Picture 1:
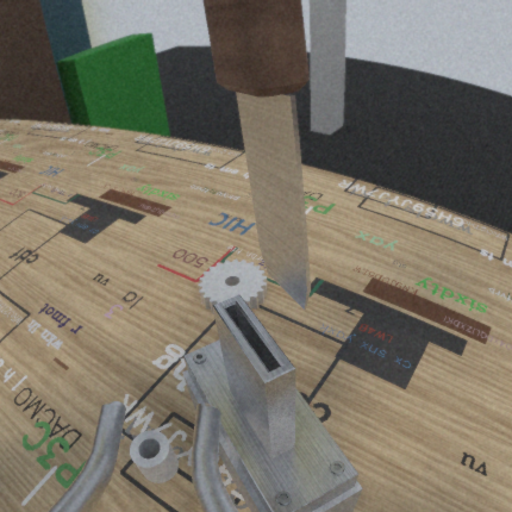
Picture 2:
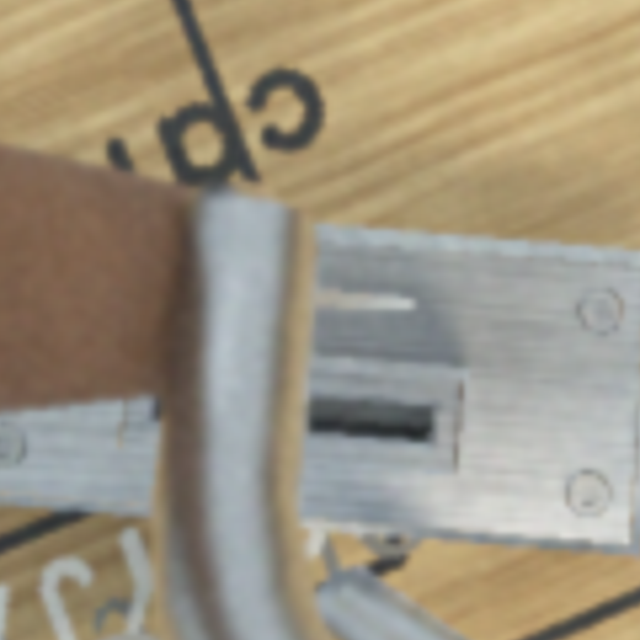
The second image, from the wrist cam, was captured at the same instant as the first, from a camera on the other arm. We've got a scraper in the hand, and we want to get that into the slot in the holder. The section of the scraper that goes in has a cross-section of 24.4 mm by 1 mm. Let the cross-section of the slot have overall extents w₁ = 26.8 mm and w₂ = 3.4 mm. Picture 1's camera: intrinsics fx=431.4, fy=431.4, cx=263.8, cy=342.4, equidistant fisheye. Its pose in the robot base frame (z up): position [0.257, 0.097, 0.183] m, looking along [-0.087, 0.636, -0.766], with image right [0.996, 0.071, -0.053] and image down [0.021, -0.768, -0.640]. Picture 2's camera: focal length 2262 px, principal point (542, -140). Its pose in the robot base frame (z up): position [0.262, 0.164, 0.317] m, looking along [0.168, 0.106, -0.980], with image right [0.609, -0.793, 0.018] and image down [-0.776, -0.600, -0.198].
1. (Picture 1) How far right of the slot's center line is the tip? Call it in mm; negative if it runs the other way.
10

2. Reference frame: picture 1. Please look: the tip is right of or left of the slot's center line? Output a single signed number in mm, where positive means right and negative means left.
10

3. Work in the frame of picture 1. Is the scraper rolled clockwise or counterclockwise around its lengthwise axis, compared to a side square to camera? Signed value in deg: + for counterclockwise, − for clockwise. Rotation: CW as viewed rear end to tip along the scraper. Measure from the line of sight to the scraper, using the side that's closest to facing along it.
26

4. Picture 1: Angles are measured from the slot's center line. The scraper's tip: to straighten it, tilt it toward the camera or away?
Away, by 6°.

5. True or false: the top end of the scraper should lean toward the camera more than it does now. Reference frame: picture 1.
True

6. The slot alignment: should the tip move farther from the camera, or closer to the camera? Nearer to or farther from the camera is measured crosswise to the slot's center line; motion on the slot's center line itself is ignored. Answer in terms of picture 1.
closer

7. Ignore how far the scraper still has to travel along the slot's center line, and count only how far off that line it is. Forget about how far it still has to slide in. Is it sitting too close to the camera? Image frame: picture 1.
No

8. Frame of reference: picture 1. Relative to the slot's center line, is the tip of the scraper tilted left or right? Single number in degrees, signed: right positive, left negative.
4

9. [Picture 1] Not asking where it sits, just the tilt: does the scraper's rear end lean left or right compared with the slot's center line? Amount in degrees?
left, 4°

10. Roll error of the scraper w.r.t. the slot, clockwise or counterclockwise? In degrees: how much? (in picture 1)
0°
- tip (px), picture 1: (285, 290)
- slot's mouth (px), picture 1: (251, 333)
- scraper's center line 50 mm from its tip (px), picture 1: (263, 101)
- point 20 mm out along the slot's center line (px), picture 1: (244, 279)
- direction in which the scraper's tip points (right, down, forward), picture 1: [0.12, 0.71, 0.69]
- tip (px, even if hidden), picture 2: (296, 293)
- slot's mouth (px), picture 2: (291, 413)
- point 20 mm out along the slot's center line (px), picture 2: (271, 423)
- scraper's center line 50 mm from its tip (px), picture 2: (146, 284)
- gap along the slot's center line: 11 mm
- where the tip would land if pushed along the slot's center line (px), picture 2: (306, 294)
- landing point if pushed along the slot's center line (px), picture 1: (286, 318)

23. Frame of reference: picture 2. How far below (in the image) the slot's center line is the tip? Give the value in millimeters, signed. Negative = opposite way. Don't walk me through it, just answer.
-11
